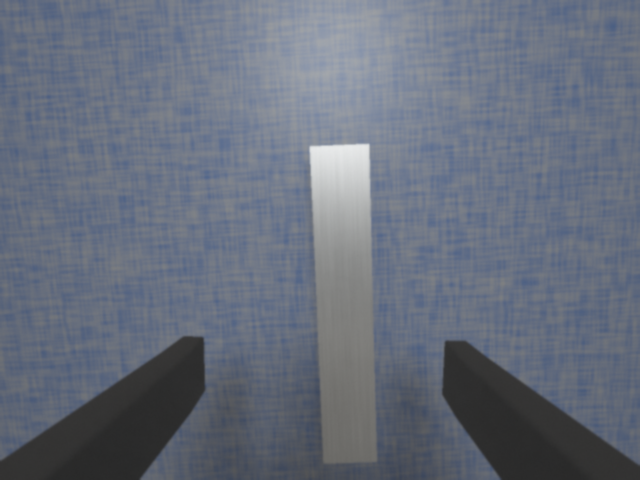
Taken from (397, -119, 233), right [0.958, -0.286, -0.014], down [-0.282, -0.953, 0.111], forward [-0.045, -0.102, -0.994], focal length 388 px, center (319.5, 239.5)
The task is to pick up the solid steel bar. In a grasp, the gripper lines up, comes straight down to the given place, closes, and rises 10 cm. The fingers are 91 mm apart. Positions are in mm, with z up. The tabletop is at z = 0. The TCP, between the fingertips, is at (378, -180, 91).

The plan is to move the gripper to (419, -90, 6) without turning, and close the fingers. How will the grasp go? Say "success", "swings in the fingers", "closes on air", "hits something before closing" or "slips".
swings in the fingers

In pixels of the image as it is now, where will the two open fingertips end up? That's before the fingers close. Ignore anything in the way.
(268, 136) and (428, 138)
